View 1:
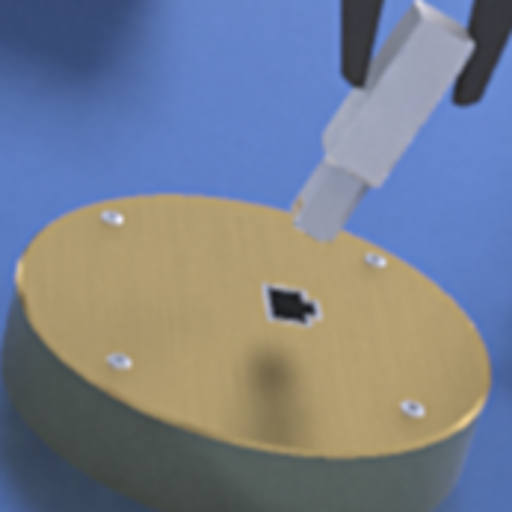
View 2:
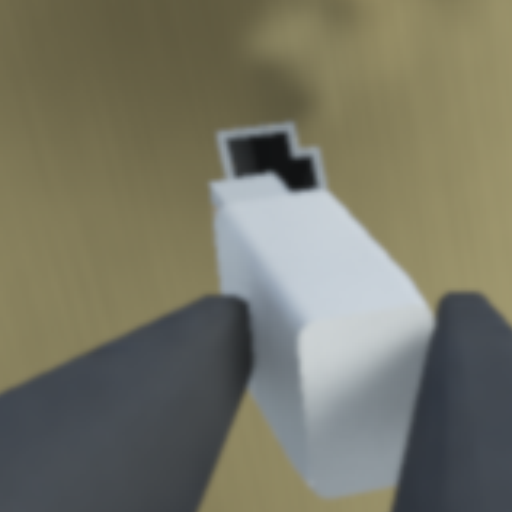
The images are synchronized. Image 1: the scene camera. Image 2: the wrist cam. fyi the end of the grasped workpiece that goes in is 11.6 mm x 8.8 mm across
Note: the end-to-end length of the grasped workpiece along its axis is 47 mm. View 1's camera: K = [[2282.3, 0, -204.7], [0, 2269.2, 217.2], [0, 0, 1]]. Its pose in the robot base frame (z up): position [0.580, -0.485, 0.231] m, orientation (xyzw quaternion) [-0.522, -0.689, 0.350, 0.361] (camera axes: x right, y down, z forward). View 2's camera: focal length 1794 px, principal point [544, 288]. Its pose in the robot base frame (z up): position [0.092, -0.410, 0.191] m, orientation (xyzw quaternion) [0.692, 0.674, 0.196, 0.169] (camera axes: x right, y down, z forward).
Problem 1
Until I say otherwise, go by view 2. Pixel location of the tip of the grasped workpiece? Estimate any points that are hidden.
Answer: [246, 231]
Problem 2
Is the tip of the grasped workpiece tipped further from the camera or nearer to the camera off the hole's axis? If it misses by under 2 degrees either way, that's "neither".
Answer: further
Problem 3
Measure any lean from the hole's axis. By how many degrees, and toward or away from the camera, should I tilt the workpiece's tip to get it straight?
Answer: 14 degrees, toward the camera.
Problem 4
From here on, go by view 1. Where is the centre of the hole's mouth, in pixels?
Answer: [286, 305]
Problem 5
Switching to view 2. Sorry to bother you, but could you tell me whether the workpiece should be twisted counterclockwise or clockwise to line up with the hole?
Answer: Counterclockwise
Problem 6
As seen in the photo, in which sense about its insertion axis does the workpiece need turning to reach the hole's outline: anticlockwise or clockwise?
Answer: anticlockwise
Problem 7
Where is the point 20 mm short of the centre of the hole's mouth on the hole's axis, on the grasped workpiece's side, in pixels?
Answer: [249, 268]
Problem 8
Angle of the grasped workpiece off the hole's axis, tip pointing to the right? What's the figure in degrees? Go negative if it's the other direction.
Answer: -16
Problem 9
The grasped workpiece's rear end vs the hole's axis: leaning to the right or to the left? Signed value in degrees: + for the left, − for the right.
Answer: -16
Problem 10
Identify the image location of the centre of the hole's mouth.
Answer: [266, 182]
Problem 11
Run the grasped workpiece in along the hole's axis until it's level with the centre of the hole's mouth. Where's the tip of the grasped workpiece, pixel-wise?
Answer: [261, 160]
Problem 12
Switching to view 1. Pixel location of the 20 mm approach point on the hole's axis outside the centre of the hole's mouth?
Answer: [311, 218]
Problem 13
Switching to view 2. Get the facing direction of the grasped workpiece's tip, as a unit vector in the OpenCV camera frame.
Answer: [-0.36, -0.32, 0.87]
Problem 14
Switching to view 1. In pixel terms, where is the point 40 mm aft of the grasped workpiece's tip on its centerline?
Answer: [423, 54]
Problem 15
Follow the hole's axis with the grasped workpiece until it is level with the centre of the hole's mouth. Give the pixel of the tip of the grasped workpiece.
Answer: [285, 298]
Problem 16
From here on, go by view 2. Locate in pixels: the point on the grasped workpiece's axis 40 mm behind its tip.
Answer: [348, 370]
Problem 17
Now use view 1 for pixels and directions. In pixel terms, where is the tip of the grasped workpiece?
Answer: [306, 225]
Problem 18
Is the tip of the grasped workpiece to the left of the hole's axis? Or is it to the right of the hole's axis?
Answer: left
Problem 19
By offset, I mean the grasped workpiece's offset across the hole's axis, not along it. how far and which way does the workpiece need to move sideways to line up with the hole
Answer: 0.6 mm right
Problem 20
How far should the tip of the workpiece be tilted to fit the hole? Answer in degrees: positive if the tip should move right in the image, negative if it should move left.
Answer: +18°
